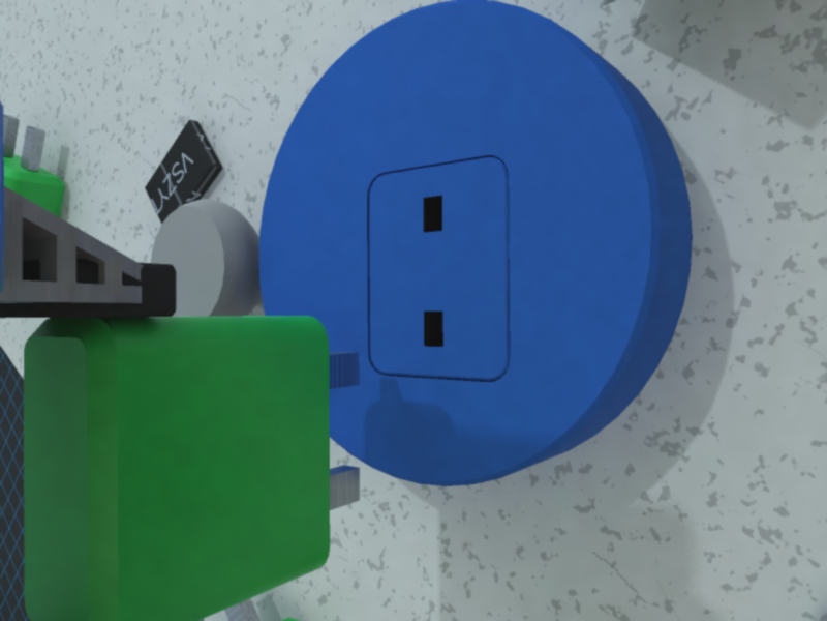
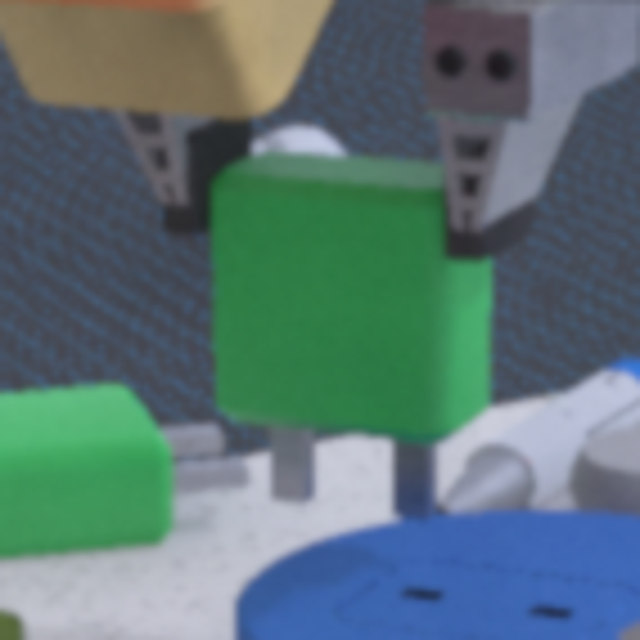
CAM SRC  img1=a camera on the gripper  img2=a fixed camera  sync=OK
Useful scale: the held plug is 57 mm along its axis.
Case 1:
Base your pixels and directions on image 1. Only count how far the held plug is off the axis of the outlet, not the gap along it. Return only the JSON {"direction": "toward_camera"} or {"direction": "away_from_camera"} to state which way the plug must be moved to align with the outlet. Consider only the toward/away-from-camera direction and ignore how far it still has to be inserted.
{"direction": "toward_camera"}
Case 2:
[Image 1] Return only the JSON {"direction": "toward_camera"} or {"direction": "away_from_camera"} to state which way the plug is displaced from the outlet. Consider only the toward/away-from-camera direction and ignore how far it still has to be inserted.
{"direction": "away_from_camera"}
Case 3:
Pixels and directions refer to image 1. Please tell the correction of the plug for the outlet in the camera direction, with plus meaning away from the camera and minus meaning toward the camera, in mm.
-16 mm
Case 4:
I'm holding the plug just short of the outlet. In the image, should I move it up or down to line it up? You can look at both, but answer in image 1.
up
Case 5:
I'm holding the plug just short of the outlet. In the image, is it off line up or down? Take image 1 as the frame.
down
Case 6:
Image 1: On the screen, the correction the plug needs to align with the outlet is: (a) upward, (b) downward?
(a) upward
